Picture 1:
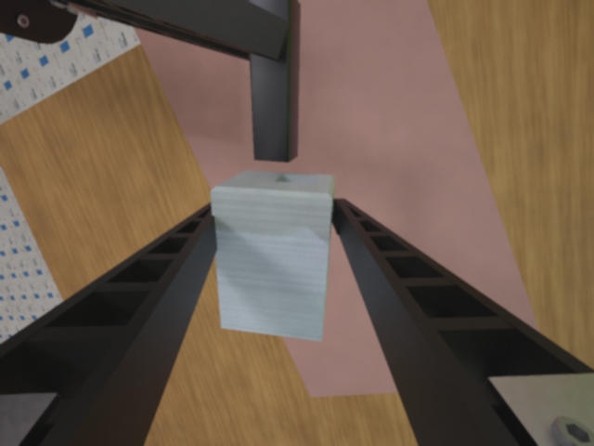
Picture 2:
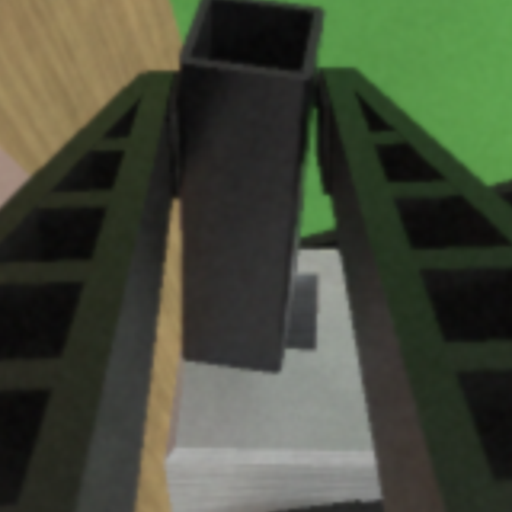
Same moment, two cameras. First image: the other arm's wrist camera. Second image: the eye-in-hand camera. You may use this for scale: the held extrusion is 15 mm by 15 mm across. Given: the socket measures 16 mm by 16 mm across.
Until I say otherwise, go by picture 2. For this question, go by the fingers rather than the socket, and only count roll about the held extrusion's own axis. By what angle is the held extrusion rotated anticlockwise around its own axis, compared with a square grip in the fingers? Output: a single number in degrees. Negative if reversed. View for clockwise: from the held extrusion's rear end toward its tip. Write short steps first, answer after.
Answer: Across its tip, its midline runs from [190, 320] to [288, 334]
Square in the fingers, that would run from [189, 327] to [288, 327]
So it's rolled about 10° clockwise
Answer: -10

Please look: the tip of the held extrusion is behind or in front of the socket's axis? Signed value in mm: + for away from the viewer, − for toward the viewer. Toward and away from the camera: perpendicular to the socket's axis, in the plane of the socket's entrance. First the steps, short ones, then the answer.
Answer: Picture 2: tip at [239, 327], socket at [268, 309]
Picture 1: tip at [276, 157], socket at [297, 178]
Let g be the gap along the axis, d the offset away from picture 2's camera, and s the offset to the right in picture 2
s ≈ -4.8 mm
In picture 2 it looks -2.6 mm out along the axis: 0.64 g + 0.77 d + 0.02 s = -2.6
In picture 1 it looks 8.3 mm out along the axis: 0.98 g - 0.01 d - 0.2 s = 8.3
Solving: g = 7.4 mm, d = -9.4 mm
Answer: -9.4

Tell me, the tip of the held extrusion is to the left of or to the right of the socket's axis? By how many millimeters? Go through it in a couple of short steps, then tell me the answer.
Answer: Tip at [239, 327], socket at [268, 309]
Gap along the axis ≈ 7.4 mm
Pushed straight in, it lands at [240, 357]
Its miss has a component of 29.8 px to the left
Scale that way ≈ 6.26 px/mm
Offset = 29.8 / 6.26 = 4.8 mm
Answer: 4.8 mm left

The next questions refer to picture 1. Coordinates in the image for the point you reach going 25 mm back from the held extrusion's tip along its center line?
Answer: [275, 92]

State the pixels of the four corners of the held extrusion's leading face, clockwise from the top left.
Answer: [252, 160], [266, 153], [298, 155], [288, 162]

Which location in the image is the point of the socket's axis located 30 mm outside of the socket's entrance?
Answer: [300, 98]

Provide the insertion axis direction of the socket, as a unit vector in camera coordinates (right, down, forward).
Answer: [-0.03, 0.94, 0.35]

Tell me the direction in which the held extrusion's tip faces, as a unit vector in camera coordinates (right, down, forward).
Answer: [-0.02, 0.91, 0.40]

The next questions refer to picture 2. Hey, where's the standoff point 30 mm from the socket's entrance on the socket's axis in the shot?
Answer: [266, 174]

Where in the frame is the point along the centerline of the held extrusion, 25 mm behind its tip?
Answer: [245, 209]

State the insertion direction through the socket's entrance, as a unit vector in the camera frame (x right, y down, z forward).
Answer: [-0.03, 0.75, 0.66]

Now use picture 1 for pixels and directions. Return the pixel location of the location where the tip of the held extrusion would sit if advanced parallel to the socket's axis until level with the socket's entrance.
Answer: [276, 175]

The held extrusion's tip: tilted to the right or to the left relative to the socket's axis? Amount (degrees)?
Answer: 1 degree right

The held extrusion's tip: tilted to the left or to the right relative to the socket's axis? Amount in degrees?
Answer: 1 degree right
